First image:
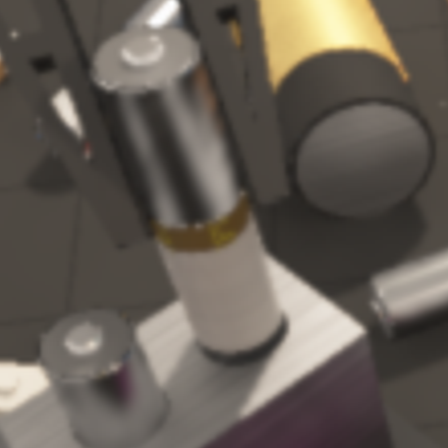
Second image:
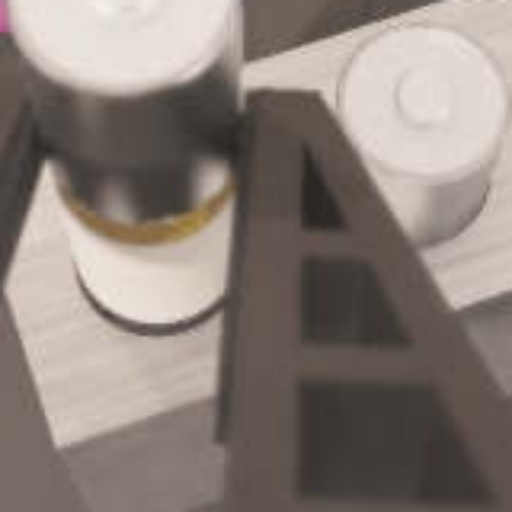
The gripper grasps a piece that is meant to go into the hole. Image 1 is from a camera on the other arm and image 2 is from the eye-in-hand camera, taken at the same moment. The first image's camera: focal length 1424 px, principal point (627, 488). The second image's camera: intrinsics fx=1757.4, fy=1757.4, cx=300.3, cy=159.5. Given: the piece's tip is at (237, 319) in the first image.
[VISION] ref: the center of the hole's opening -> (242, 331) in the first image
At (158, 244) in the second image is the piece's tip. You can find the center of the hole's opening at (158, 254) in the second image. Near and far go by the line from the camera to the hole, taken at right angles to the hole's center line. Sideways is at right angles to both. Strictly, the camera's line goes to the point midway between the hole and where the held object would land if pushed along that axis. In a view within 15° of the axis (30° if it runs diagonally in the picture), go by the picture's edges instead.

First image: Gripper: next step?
It's lined up and straight, so slide it straight in.
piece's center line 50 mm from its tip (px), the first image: (144, 54)
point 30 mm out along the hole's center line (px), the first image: (193, 187)
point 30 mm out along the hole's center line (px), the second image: (138, 126)
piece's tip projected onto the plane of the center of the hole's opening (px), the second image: (160, 253)
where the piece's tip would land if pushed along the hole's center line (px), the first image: (241, 331)
